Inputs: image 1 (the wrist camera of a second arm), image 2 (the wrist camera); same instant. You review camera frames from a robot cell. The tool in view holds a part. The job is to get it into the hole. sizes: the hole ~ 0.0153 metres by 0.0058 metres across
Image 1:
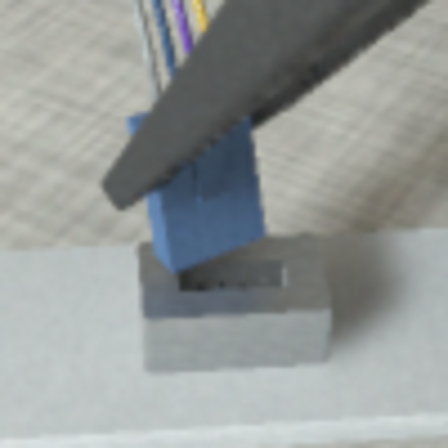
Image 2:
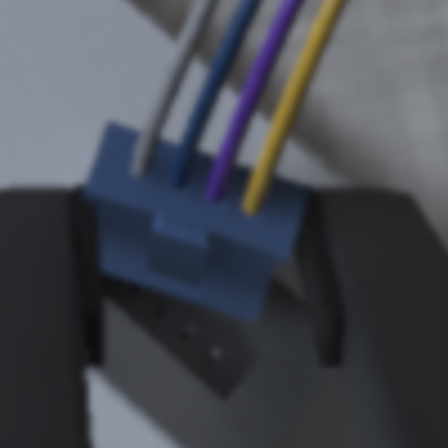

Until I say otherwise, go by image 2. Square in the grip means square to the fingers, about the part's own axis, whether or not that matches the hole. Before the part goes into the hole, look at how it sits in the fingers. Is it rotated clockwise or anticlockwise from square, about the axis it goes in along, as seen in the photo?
It's rotated clockwise from square.

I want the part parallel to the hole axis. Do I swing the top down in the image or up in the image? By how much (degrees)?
down, 10 degrees

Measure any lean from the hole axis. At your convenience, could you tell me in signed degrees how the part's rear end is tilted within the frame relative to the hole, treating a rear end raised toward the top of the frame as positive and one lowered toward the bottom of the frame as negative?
+10°

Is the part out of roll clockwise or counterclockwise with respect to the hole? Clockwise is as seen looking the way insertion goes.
counterclockwise

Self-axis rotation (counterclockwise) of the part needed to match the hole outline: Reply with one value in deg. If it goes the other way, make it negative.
-22

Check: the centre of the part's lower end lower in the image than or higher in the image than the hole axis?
higher
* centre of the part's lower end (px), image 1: (211, 247)
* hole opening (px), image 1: (232, 275)
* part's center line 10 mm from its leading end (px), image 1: (202, 186)
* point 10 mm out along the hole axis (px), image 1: (233, 218)
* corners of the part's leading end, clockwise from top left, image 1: (155, 257), (248, 220), (267, 237), (172, 274)
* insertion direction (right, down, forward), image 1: [0.00, 0.85, 0.52]
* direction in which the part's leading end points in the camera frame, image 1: [0.13, 0.90, 0.42]
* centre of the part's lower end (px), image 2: (181, 266)
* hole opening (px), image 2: (178, 317)
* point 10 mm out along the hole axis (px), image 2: (186, 308)
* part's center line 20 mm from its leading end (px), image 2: (195, 197)
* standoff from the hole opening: 2.5 mm
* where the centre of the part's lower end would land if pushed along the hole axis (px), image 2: (179, 268)
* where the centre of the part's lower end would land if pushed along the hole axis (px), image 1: (211, 261)

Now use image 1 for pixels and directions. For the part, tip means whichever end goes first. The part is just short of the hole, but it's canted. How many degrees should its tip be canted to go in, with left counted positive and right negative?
+8°

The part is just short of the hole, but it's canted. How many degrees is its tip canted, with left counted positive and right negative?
-8°
